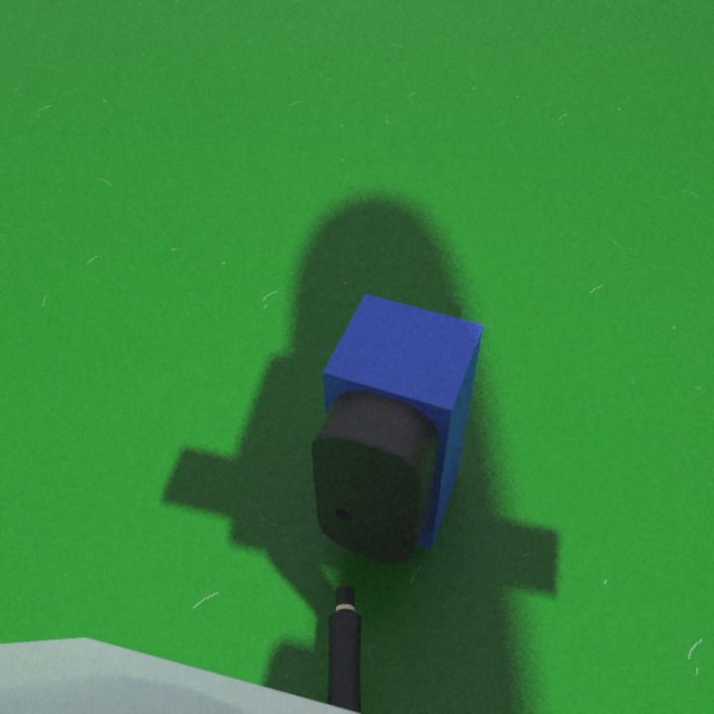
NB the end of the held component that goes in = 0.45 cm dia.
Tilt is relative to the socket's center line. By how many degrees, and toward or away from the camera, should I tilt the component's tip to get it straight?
5 degrees, toward the camera.
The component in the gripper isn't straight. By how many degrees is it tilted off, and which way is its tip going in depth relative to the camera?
5°, tip away from the camera
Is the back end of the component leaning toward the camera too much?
Yes
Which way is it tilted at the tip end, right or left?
left
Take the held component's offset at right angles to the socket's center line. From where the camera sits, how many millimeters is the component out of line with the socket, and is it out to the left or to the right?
7.6 mm, to the right
